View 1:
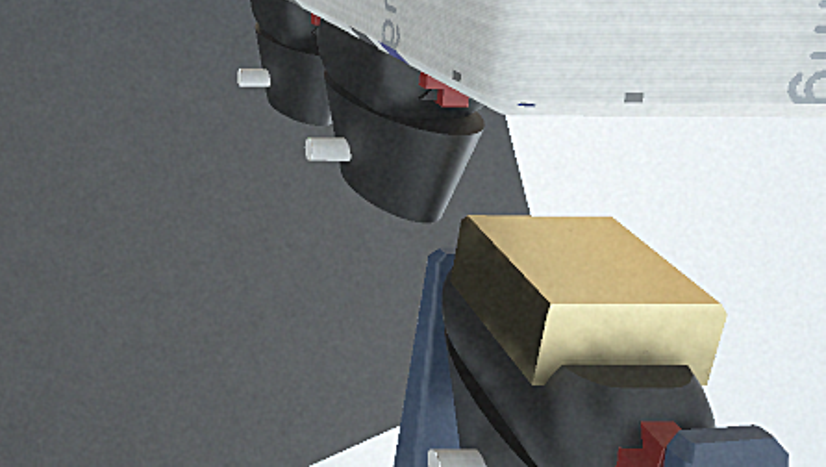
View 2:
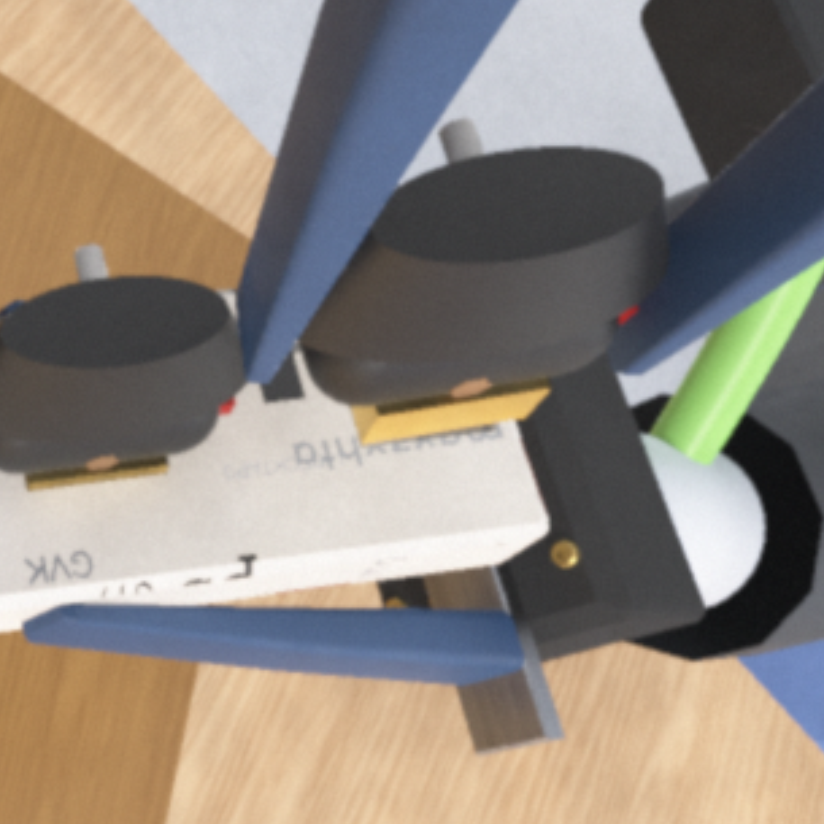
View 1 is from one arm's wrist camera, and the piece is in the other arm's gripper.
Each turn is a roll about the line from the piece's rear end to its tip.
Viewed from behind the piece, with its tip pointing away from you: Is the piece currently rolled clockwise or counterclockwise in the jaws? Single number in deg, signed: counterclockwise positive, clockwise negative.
6
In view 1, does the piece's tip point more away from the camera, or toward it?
toward
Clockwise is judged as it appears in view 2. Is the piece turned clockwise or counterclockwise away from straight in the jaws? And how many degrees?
6° counterclockwise
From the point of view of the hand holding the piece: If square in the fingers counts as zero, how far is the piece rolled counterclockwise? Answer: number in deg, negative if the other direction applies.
6
